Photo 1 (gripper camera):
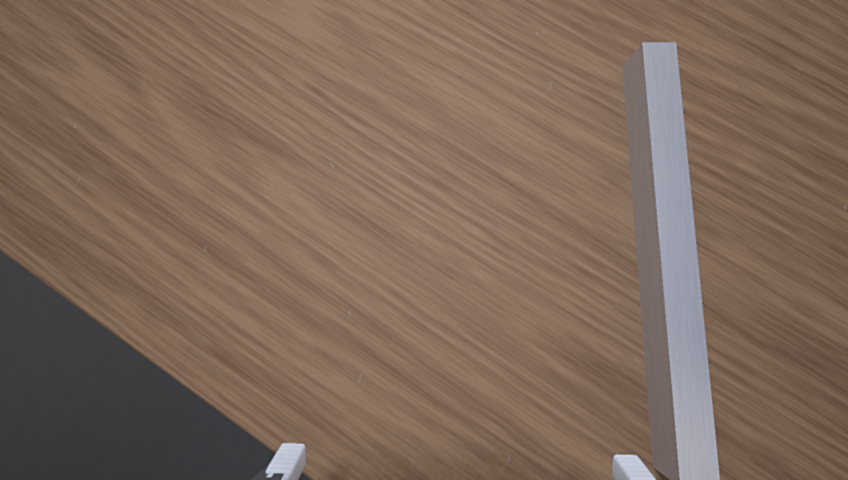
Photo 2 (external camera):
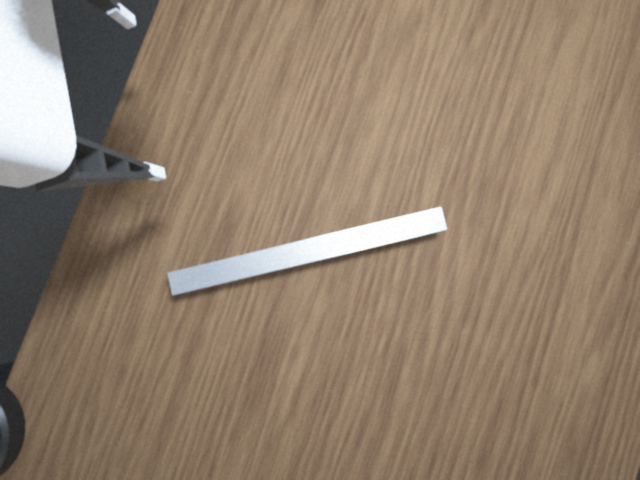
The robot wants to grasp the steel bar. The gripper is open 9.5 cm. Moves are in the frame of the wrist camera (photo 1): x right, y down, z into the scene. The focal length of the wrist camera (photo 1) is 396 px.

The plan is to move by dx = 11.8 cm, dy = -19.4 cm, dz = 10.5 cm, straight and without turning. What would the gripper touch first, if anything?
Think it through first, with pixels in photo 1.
Path of the gripper's tip: [457, 459] to [647, 21]
Height above the table: 9.1 cm to 1.5 cm
Nothing is in the way.
Answer: Nothing
